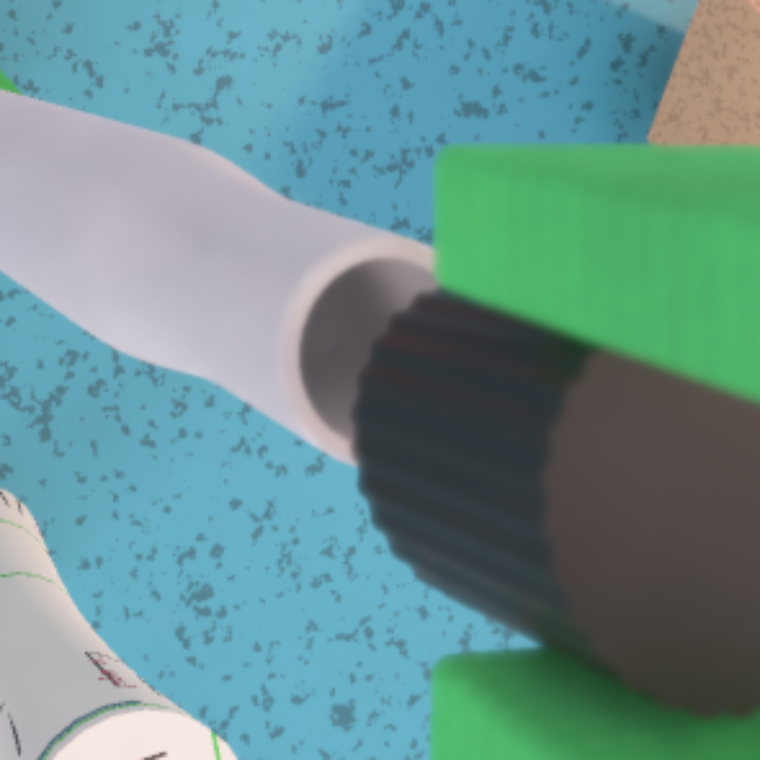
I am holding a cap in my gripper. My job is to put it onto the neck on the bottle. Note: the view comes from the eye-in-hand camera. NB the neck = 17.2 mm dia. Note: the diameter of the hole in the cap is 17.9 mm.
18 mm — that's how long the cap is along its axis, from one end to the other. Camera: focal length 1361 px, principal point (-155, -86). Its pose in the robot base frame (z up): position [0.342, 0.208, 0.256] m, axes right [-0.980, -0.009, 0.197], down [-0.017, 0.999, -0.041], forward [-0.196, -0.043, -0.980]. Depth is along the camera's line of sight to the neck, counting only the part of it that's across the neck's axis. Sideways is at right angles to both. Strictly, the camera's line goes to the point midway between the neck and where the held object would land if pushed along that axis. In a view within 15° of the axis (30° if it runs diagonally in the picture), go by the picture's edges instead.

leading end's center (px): (494, 437)
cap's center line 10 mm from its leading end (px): (604, 471)
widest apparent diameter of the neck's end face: 234 px
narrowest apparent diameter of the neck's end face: 206 px
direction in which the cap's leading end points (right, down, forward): [-0.20, 0.16, 0.97]
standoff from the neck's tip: 10.0 mm
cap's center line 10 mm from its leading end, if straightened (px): (605, 492)
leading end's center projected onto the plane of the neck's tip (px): (405, 392)
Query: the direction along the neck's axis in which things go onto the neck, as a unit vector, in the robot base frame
[0.00, 0.00, -1.00]
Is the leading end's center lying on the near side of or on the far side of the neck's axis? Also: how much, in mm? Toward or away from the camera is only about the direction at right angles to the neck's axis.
2.8 mm to the far side
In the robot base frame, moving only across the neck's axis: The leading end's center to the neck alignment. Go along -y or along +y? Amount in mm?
3.0 mm -y
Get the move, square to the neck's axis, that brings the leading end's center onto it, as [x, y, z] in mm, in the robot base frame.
[1.7, -3.0, 0.0]
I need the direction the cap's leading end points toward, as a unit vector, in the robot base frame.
[0.00, 0.12, -0.99]
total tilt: 7°
